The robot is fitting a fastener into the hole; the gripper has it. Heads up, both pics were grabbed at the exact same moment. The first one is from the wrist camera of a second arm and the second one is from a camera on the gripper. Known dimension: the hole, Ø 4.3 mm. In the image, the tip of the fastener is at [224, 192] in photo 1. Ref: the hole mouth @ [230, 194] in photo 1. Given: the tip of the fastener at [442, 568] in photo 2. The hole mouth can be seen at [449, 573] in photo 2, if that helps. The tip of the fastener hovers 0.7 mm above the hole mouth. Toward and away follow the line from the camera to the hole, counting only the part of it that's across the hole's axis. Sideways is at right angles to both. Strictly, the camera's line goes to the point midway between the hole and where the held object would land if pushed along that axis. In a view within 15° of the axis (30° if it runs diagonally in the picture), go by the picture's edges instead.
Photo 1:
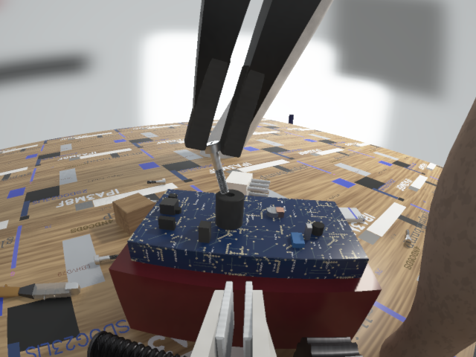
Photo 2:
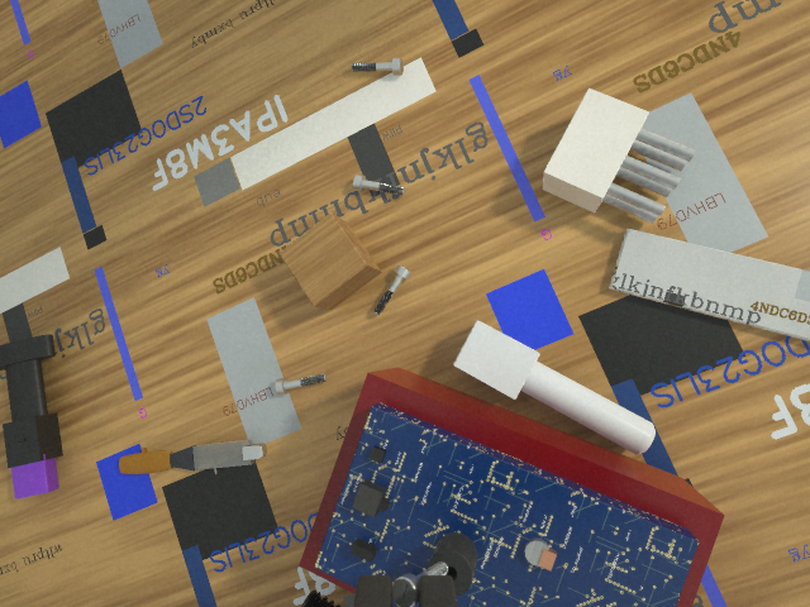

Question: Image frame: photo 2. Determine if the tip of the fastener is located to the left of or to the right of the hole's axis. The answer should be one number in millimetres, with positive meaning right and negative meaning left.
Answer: -3

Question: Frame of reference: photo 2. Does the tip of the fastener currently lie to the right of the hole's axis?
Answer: No

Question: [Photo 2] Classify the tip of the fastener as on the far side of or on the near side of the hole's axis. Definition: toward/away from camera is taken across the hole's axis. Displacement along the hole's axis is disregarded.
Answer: Near side

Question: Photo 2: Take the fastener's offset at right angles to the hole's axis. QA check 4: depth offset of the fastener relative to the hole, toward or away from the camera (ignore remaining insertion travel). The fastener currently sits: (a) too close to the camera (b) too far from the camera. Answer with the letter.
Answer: a

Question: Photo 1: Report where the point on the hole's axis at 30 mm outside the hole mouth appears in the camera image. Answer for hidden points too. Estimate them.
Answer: [233, 131]

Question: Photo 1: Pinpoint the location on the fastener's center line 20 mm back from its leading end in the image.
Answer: [213, 152]

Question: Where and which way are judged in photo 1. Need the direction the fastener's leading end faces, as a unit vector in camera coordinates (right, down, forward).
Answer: [0.23, 0.91, 0.34]

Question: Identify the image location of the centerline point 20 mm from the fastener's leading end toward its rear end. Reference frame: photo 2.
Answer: [410, 588]

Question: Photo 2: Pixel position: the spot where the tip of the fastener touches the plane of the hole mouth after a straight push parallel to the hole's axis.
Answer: [442, 567]

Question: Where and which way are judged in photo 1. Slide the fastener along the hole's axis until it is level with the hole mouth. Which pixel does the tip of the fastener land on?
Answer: [224, 193]

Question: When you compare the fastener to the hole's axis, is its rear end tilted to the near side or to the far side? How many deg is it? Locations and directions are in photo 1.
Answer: Far side, 1°

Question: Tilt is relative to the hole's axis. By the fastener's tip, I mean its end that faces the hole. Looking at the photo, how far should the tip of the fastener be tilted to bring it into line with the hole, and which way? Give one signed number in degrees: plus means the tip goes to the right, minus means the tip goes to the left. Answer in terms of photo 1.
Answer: -16°
